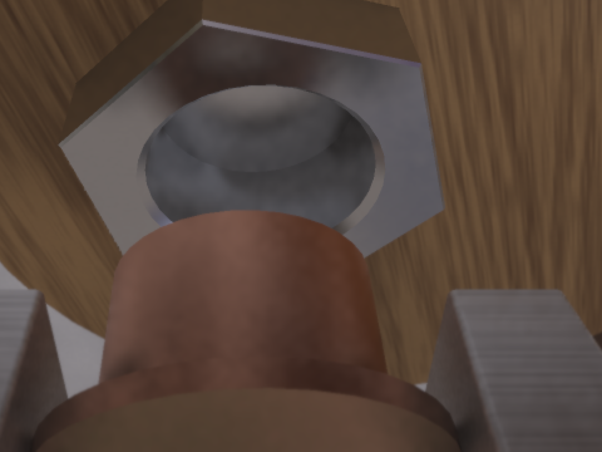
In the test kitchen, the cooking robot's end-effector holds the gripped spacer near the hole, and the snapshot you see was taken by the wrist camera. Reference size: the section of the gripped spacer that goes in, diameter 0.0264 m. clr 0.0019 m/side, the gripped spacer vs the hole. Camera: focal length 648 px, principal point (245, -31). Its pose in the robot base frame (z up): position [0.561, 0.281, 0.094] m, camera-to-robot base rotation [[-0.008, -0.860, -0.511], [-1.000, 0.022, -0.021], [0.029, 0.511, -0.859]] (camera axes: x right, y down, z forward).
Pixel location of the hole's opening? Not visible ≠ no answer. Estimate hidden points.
(261, 180)

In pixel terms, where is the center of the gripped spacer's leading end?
(241, 287)

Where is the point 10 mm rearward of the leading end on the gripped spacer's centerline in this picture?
(244, 394)

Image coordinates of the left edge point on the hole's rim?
(145, 185)

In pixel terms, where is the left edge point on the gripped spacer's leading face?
(114, 292)

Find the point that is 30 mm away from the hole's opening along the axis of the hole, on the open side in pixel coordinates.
(277, 442)

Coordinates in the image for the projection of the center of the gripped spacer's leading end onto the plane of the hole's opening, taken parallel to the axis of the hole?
(238, 159)

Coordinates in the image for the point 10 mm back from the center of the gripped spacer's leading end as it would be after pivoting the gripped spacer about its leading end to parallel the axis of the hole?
(244, 389)

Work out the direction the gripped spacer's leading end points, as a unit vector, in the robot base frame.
[0.08, 0.00, -1.00]

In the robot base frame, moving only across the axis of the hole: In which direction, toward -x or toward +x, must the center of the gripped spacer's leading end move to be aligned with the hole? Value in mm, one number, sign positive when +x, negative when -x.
-4

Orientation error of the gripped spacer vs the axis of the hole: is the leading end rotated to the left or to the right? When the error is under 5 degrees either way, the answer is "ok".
ok

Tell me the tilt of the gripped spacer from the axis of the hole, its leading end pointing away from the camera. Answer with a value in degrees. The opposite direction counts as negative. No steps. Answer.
-4

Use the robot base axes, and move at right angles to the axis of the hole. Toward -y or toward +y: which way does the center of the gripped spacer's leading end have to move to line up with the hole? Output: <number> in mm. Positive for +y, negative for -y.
-3

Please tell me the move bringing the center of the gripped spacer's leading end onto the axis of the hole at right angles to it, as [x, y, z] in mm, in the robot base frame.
[-4.0, -2.9, 0.0]

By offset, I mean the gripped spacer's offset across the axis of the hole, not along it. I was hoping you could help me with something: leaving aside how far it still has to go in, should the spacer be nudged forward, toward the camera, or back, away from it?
back

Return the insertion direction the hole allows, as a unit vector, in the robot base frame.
[0.00, 0.00, -1.00]
